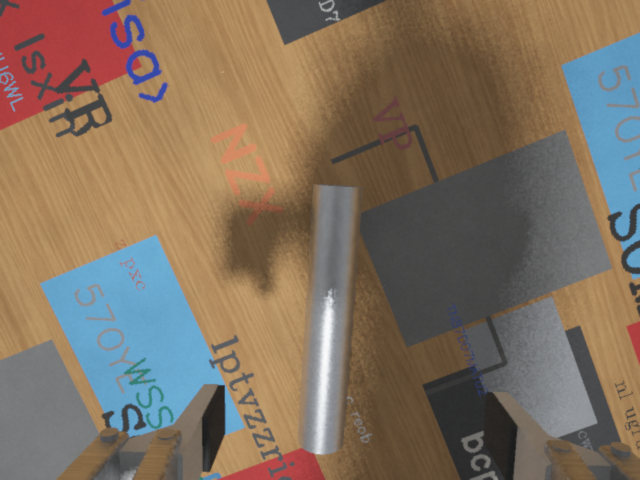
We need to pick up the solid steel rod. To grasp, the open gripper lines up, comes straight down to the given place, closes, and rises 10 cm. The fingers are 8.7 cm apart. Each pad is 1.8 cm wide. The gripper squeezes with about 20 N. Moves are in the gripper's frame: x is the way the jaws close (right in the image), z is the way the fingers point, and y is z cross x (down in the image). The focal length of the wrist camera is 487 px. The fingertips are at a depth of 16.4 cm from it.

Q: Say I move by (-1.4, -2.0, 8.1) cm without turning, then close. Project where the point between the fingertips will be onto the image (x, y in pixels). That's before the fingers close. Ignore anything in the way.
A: (318, 294)

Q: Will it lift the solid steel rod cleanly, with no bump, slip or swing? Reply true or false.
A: true

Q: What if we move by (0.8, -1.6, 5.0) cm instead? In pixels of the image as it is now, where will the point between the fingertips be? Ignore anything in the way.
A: (369, 322)

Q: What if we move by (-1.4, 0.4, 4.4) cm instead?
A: (317, 370)

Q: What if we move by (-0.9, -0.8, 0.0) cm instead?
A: (327, 389)
